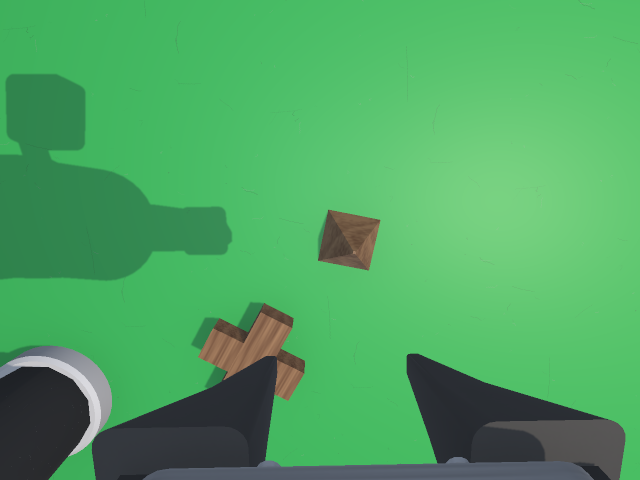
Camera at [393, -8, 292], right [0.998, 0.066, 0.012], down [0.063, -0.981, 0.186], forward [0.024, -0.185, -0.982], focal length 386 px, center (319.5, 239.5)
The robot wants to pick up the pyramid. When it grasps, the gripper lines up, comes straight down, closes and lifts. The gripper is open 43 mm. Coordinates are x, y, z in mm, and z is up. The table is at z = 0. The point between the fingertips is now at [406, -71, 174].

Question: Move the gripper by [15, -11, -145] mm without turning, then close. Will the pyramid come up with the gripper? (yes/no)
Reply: no
